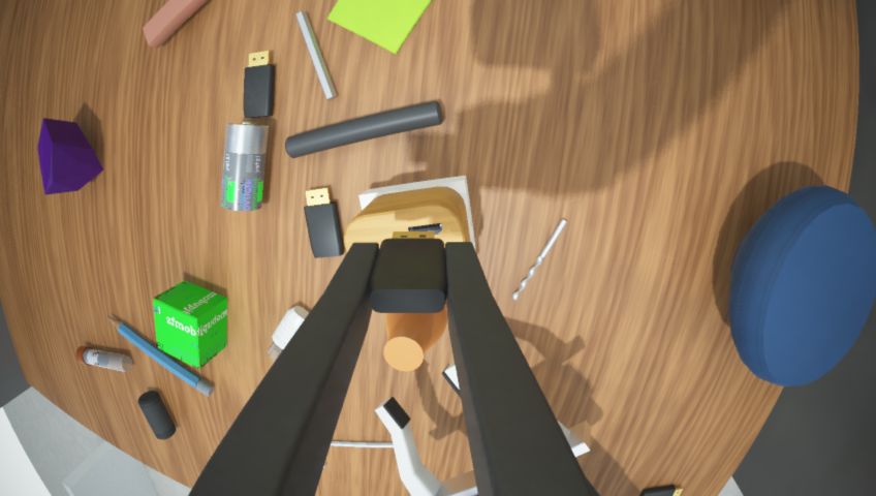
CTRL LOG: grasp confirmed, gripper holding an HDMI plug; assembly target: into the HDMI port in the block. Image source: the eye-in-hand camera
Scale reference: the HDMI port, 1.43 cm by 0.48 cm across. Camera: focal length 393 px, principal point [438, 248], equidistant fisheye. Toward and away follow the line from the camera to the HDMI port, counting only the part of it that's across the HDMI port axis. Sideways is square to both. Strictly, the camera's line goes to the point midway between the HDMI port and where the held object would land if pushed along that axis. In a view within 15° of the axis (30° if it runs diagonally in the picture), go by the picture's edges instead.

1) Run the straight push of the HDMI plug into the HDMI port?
No. Tilt the HDMI plug's rear end 7° to the left, pivoting on its tip. Roll it 9° anticlockwise, as seen from its rear end. Shift the HDMI plug 3 mm to the right and 7 mm away from the viewer. Then push it straight in.
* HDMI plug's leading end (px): [413, 237]
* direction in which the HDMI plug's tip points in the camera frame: [-0.01, -0.42, 0.91]
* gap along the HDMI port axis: 30 mm
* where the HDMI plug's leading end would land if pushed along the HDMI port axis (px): [424, 213]
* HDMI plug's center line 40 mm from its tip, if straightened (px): [390, 291]
